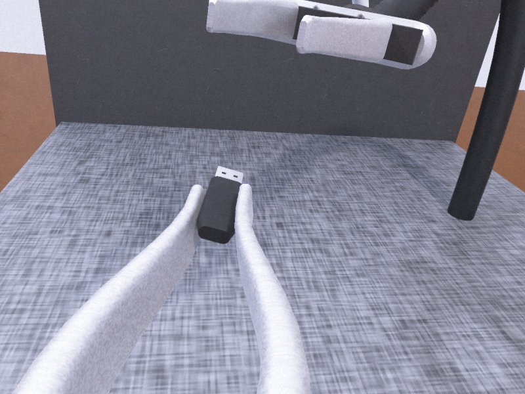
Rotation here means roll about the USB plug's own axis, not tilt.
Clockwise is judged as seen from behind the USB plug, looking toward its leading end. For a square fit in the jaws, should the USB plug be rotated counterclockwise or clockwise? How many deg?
19° counterclockwise
